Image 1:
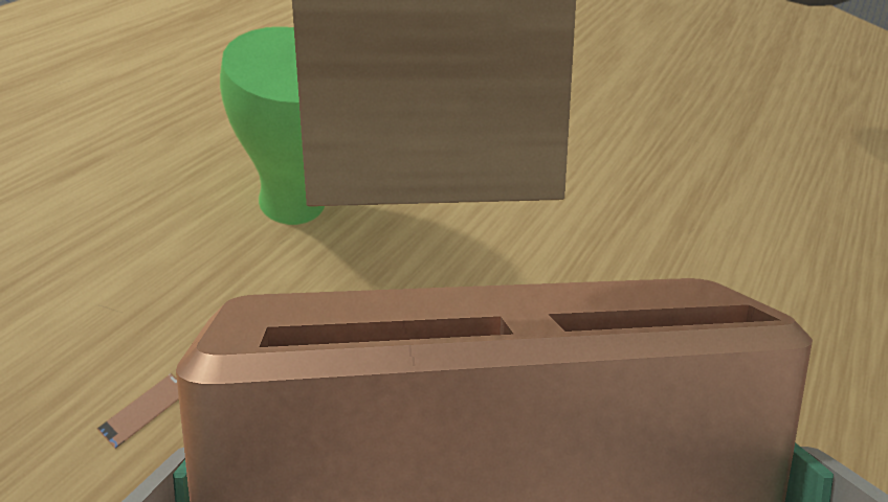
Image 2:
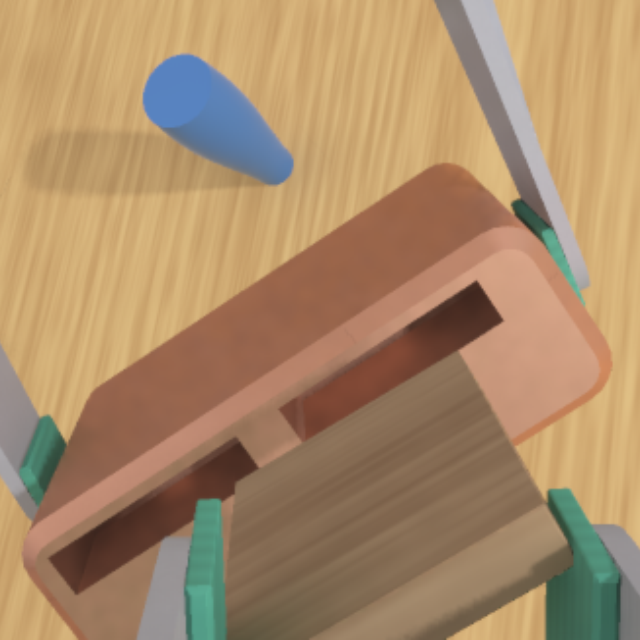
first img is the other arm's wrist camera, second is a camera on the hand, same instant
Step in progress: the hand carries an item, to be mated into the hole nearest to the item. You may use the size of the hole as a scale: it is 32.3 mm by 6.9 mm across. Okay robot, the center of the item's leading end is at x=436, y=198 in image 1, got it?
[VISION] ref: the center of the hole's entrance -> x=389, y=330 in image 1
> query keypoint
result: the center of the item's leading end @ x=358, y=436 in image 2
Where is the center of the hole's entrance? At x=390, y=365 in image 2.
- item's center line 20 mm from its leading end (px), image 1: x=435, y=28
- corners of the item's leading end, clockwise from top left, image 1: x=311, y=197, x=550, y=191, x=564, y=200, x=306, y=206
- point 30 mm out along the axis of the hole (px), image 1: x=386, y=97
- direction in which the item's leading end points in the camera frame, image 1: [0.00, 0.96, 0.28]
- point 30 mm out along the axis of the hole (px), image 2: x=420, y=463
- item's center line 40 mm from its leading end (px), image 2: x=392, y=617
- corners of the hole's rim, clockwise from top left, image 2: x=278, y=408, x=476, y=279, x=504, y=321, x=306, y=448
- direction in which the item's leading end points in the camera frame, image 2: [0.01, -0.12, 0.99]
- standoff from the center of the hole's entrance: 18 mm
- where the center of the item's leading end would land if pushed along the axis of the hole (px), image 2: x=348, y=381
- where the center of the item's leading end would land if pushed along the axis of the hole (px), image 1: x=435, y=332
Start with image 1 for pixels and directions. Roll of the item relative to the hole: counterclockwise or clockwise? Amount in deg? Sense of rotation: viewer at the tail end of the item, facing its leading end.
clockwise, 2 degrees
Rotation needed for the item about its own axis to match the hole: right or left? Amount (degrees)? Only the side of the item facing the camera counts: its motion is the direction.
right, 2 degrees
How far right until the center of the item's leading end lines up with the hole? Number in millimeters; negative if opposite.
-6
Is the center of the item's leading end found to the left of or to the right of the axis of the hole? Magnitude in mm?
right, 6 mm
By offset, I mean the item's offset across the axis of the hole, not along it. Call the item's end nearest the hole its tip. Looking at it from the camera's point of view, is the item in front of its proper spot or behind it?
front
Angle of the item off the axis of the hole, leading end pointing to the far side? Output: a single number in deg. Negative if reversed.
3
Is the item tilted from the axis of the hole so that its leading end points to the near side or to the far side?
far side
